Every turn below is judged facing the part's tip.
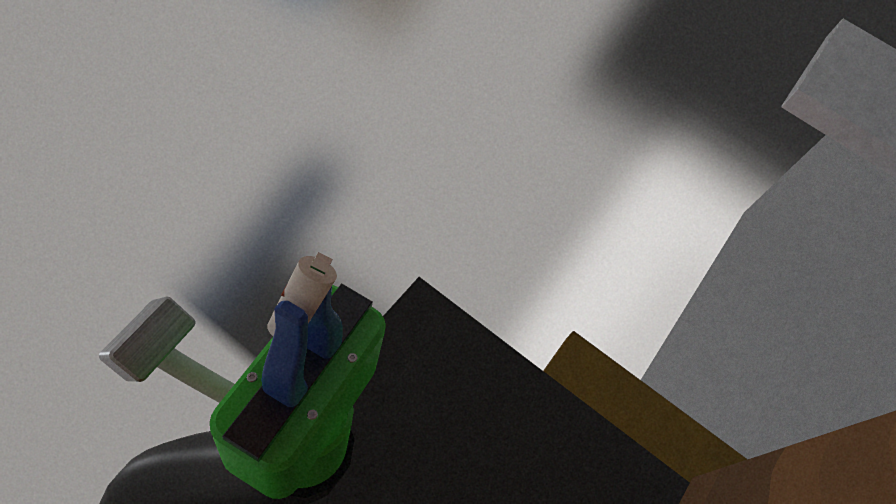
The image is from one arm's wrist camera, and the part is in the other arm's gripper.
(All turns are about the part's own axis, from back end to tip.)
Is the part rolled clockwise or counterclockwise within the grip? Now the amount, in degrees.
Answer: Counterclockwise, 11 degrees

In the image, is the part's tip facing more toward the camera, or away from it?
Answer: Toward
